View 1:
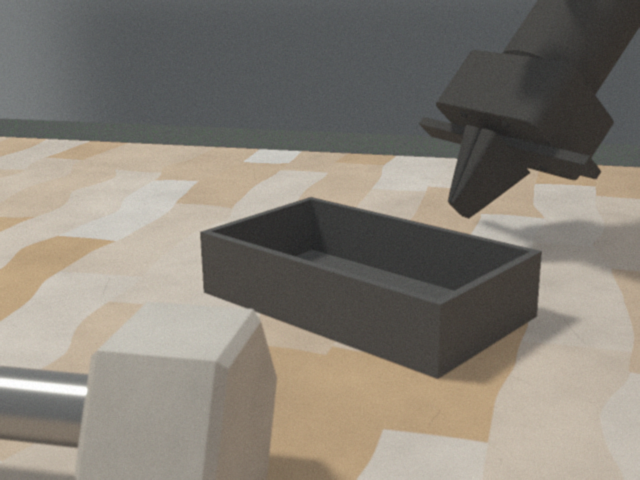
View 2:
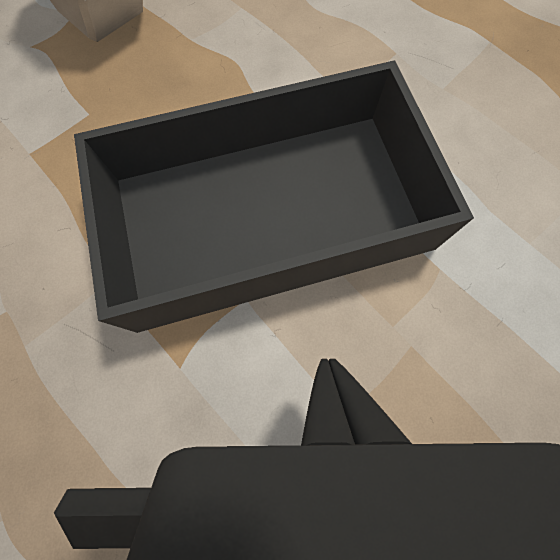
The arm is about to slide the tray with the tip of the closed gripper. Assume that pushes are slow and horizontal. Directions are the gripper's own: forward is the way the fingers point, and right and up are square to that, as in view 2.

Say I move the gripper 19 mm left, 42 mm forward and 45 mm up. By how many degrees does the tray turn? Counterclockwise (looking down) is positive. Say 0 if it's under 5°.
0

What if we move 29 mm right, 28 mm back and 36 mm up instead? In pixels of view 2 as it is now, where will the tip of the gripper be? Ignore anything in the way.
(472, 340)
